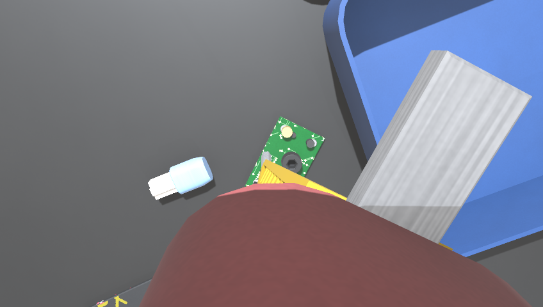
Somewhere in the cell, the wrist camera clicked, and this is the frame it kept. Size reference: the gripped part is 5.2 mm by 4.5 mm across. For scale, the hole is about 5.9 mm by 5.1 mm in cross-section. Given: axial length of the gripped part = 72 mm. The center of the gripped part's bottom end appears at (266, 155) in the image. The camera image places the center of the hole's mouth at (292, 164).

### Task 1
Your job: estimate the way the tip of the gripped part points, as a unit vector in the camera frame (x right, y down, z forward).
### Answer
[-0.02, -0.25, 0.97]
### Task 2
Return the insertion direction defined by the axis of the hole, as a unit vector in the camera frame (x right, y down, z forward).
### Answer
[-0.02, -0.25, 0.97]
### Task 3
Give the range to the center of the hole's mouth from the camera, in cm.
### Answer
25.4 cm
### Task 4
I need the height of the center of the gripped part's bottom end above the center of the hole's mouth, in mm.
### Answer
25.5 mm
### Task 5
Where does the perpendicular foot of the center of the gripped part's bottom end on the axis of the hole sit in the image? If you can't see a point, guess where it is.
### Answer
(295, 177)
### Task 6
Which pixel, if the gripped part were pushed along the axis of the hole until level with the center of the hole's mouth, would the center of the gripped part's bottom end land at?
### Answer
(265, 144)
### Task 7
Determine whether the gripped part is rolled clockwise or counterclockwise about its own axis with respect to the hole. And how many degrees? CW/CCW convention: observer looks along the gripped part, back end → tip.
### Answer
Unclear from this view: somewhere between 21.0° clockwise and 7.0° counterclockwise. A closer look or another angle would help.
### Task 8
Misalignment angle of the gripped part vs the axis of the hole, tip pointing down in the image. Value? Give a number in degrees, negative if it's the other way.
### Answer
0.0
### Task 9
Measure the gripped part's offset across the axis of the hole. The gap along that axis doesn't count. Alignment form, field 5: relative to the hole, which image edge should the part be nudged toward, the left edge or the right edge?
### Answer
Right edge
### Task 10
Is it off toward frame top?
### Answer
Yes
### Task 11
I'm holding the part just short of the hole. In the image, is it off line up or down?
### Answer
up
